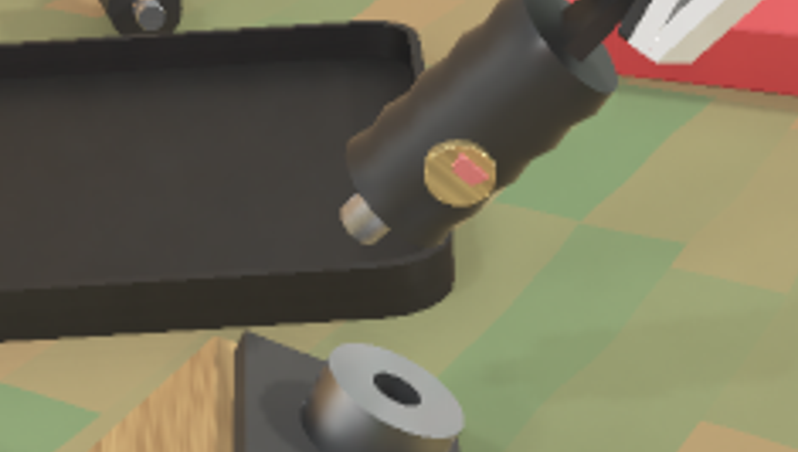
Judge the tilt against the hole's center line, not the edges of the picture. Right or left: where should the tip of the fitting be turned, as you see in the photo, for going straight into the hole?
right
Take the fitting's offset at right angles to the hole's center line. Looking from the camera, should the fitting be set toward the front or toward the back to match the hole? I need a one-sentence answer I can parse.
It should be set toward the front.
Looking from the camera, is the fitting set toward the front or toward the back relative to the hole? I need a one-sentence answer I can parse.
It is set toward the back.
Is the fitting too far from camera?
Yes
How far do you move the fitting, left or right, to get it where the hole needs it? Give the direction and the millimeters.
16 mm right
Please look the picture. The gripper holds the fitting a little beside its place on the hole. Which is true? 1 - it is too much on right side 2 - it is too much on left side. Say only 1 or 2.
2
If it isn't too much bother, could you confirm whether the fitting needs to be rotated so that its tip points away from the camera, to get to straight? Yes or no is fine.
No
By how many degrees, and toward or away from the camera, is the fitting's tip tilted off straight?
9 degrees, away from the camera.
